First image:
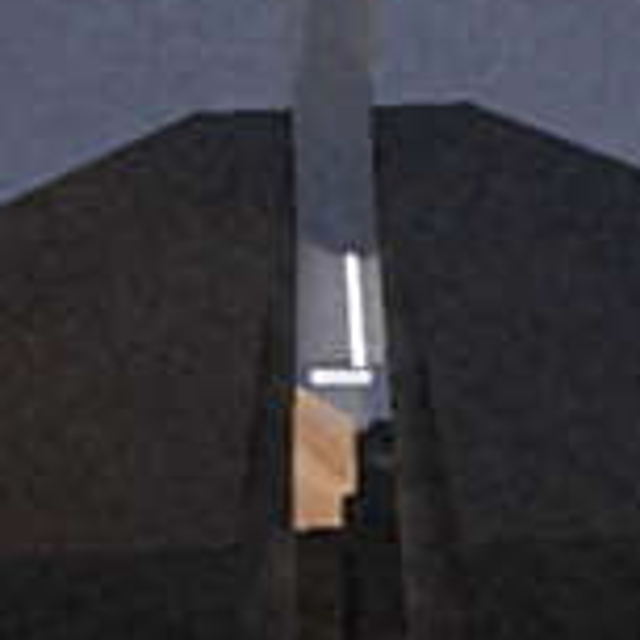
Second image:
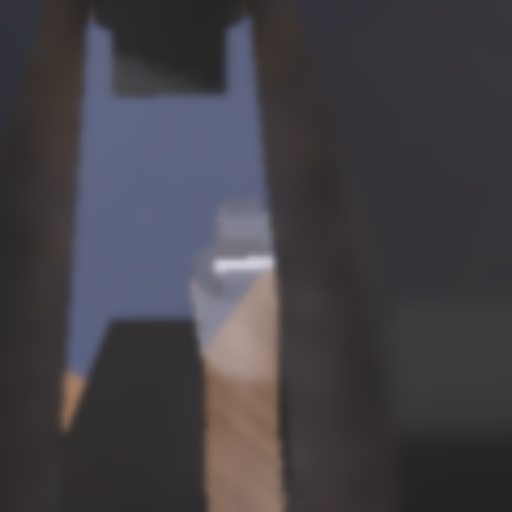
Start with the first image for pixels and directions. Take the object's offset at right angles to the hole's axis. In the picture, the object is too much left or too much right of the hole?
Too much left

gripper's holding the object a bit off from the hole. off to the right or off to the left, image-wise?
to the left

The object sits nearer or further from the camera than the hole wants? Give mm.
Nearer, 10.7 mm.
